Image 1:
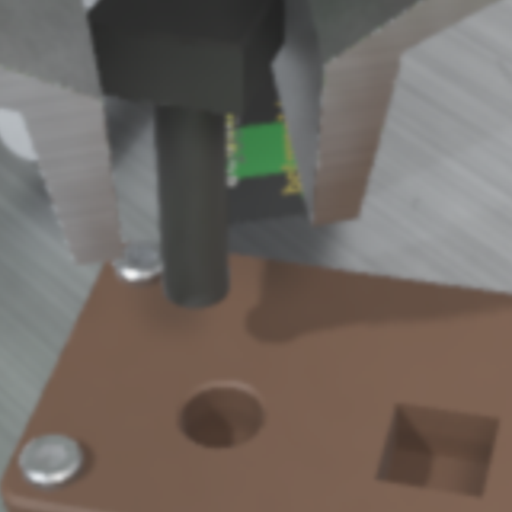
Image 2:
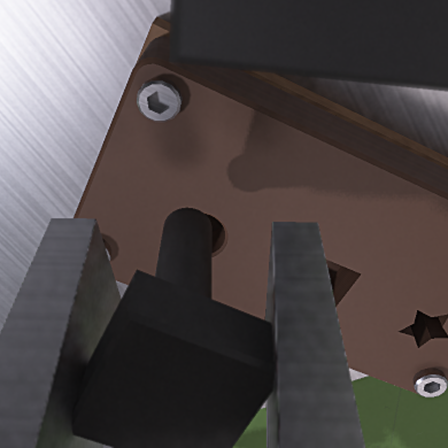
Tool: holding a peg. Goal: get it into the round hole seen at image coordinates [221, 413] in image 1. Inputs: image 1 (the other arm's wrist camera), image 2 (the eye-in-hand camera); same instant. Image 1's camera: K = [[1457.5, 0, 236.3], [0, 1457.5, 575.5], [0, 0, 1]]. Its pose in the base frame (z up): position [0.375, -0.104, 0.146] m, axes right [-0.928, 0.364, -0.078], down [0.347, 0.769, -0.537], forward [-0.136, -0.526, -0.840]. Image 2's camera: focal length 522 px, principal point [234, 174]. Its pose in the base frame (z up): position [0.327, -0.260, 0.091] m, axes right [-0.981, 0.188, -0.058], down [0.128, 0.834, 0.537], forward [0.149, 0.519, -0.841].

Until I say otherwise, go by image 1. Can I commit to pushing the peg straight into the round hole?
Not yet. Tilt the peg's tail end 3.3 degrees to the left and 5.4 degrees nearer to the camera, pivoting on its tip. Move the peg 1.4 mm to the right and 8.9 mm nearer to the camera. Then slide it straight in.
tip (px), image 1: [196, 288]
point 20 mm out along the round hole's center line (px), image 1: [208, 276]
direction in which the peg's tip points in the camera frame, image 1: [0.01, 0.67, 0.74]
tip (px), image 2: [187, 229]
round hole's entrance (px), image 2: [198, 236]
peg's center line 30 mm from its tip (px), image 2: [174, 381]
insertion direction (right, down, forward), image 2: [0.03, -0.48, 0.88]
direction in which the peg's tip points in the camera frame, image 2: [-0.04, -0.40, 0.91]
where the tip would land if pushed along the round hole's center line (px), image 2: [194, 192]
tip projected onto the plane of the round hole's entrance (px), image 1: [203, 358]

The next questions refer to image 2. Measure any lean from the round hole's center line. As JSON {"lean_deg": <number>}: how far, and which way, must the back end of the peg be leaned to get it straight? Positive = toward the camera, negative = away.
{"lean_deg": -5.6}

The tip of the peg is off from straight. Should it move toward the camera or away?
toward
